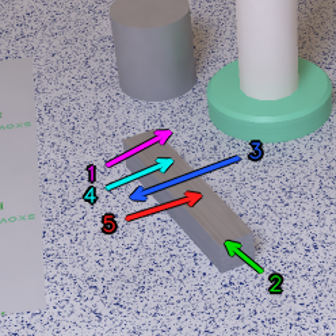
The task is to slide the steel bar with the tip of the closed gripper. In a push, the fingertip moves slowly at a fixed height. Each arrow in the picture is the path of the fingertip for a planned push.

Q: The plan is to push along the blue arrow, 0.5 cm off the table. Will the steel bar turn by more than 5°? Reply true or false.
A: true
